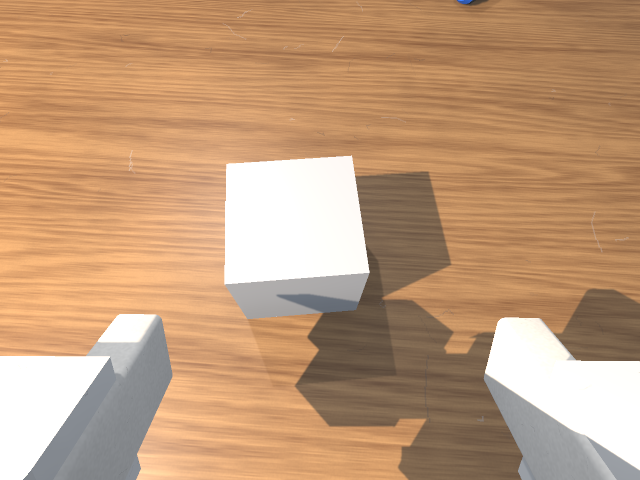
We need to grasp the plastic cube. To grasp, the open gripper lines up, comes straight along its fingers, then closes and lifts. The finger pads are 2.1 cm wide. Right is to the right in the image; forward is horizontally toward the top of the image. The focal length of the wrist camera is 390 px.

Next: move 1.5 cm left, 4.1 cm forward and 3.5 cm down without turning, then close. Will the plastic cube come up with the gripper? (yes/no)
yes

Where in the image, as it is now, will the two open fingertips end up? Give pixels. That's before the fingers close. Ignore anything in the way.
(176, 253) and (393, 255)

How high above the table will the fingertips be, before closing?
2.8 cm

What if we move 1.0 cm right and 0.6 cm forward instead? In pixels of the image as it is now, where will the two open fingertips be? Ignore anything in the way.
(208, 324) and (521, 327)
